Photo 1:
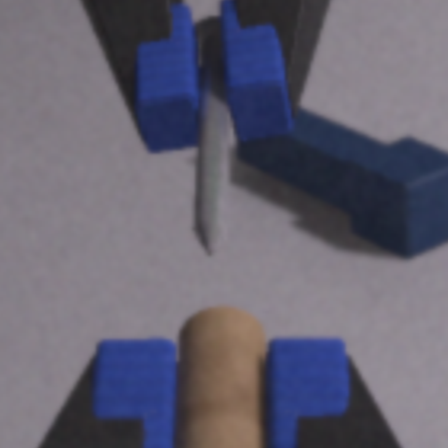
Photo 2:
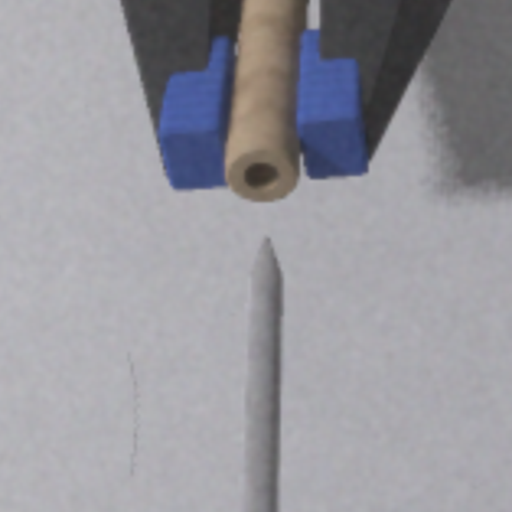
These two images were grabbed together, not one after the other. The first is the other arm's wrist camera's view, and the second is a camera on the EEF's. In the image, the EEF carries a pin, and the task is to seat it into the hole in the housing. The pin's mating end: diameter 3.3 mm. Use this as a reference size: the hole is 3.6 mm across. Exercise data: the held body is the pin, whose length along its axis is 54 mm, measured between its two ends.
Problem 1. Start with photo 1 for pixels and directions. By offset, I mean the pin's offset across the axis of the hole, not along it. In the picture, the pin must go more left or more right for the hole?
More right
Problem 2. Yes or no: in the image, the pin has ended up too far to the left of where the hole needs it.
Yes
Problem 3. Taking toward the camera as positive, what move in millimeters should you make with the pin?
-0.9 mm
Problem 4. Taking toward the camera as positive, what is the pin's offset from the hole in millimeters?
0.9 mm
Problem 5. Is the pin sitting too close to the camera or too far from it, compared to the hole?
Too close
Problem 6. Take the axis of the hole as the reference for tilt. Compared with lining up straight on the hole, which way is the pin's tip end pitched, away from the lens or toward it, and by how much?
Toward the lens, 10°
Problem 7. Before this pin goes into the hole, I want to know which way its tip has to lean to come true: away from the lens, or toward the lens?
Away from the lens
